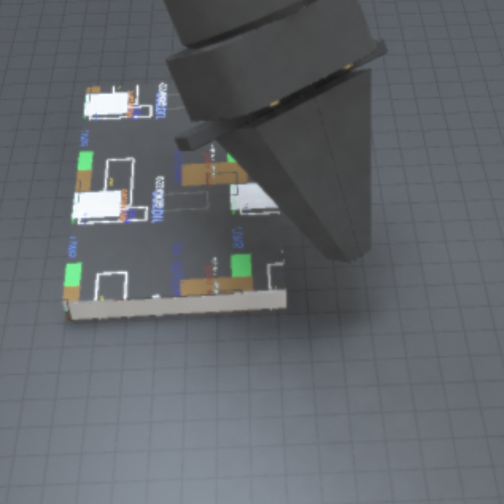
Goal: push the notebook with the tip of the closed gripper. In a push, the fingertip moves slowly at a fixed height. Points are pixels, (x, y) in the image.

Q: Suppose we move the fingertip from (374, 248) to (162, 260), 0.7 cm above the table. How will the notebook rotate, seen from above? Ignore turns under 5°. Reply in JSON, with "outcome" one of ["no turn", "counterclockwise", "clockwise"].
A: {"outcome": "clockwise"}
